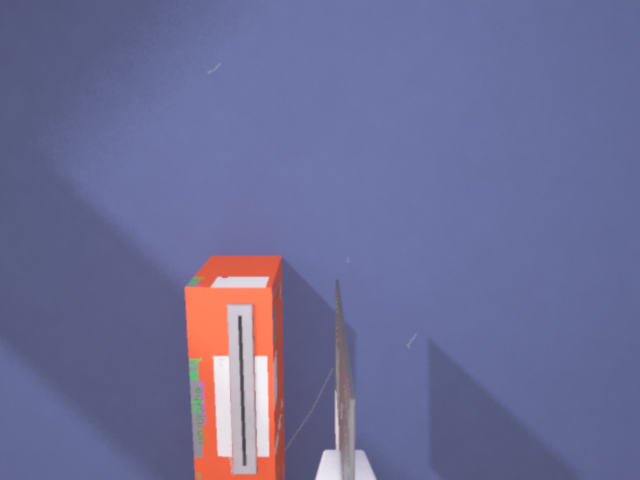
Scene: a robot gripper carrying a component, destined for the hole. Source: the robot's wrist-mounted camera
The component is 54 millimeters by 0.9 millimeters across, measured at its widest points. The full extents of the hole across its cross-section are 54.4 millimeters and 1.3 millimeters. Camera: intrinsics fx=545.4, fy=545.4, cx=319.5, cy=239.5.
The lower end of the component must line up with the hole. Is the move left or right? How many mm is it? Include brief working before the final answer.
Tip at (336,366), hole at (242,392)
Gap along the axis ≈ 12.2 mm
Pushed straight in, it lands at (335,350)
Its miss has a component of 86.6 px right
Scale that way ≈ 3.03 px/mm
Offset = 86.6 / 3.03 = 28.6 mm
Answer: Left, 28.6 mm

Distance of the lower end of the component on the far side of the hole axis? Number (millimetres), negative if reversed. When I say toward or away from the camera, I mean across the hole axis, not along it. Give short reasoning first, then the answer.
Tip at (336,366), hole at (242,392)
Gap along the axis ≈ 12.2 mm
Pushed straight in, it lands at (335,350)
Its miss has a component of 54.9 px toward the camera
Scale that way ≈ 2.81 px/mm
Offset = 54.9 / 2.81 = 19.5 mm
Answer: -19.5

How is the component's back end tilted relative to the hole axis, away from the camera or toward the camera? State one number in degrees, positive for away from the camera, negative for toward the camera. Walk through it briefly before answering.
If it were straight, the component would be seen about 25° from end-on
It's seen about 20° from end-on
Its back end leans 25 - 20 = 5° toward the camera, so its tip points away from the camera
Answer: -5
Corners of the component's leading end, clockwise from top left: (335,283), (338,283), (337,445), (334,445)
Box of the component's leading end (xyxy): [334, 283, 338, 445]
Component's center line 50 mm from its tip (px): (342,449)
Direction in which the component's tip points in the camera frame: [0.01, -0.13, 0.99]
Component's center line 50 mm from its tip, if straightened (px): (342,466)
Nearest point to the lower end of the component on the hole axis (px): (236,411)
